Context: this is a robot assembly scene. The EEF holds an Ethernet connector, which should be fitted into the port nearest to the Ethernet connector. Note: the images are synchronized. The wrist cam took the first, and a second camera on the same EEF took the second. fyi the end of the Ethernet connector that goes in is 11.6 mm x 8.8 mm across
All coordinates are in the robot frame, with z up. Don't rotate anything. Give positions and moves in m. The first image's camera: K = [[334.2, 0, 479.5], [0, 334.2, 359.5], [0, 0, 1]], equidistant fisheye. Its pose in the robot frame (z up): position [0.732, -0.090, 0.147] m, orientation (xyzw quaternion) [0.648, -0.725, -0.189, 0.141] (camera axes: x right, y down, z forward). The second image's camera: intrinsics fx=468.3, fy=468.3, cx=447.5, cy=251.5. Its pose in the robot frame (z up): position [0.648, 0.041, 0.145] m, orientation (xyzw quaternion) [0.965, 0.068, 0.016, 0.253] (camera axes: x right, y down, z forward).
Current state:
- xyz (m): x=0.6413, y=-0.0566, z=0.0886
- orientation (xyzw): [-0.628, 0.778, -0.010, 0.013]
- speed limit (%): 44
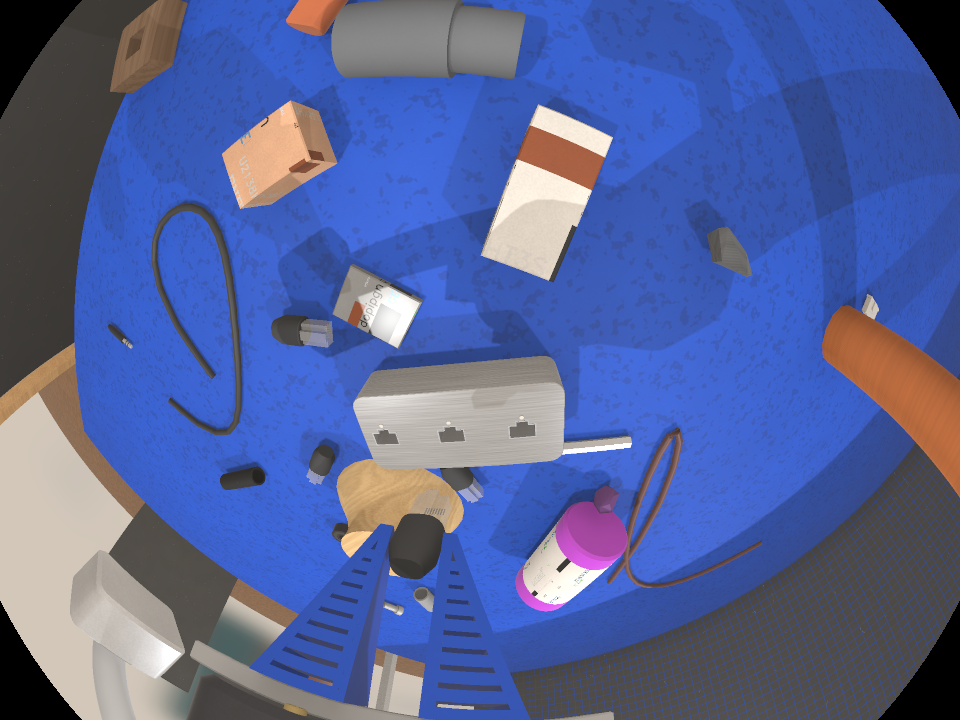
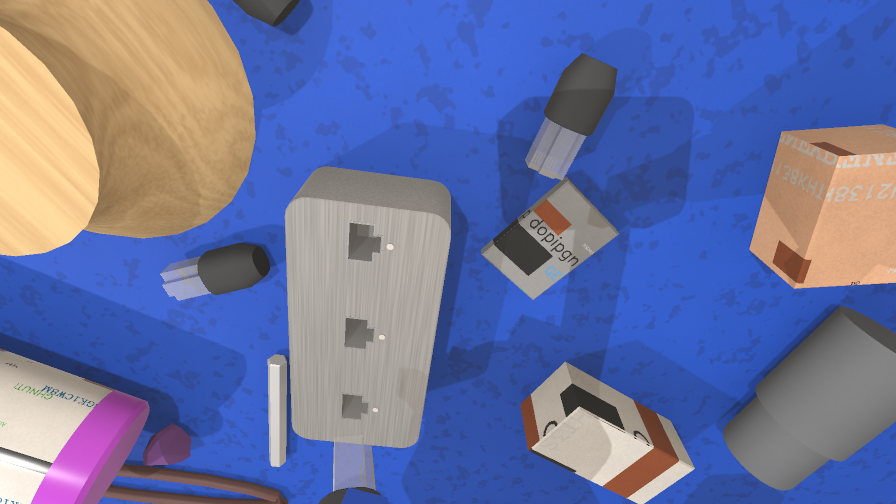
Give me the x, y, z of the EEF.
x=0.6413, y=-0.0566, z=0.0886

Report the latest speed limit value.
44%
